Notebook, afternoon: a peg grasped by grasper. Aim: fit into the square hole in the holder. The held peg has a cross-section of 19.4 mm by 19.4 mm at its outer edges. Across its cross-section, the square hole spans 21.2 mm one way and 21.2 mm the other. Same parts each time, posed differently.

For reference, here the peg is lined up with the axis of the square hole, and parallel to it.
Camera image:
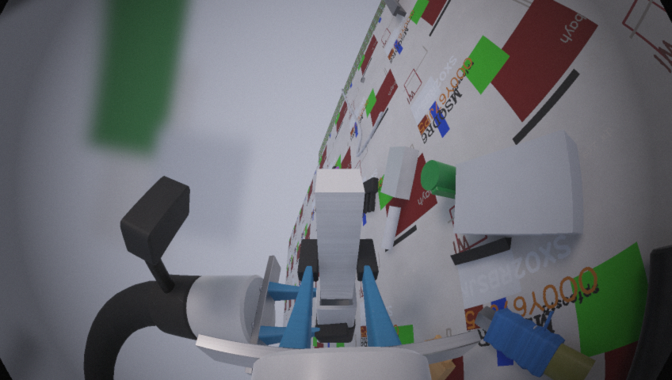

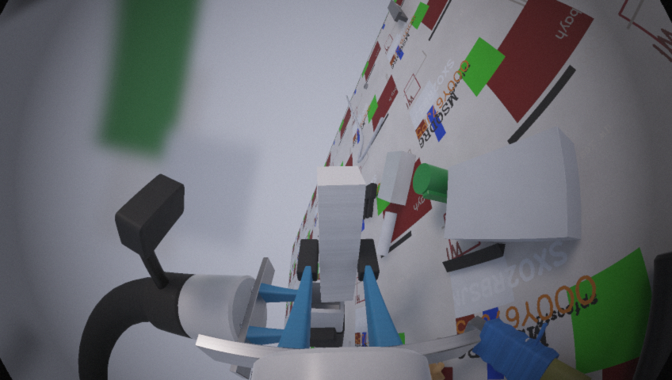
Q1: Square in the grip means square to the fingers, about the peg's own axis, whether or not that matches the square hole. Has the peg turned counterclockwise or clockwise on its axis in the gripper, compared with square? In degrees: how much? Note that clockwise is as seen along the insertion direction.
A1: Counterclockwise, 4°
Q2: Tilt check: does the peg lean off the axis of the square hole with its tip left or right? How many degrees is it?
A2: 0°
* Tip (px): [335, 289]
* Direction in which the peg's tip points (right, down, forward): [-0.02, 0.89, 0.46]
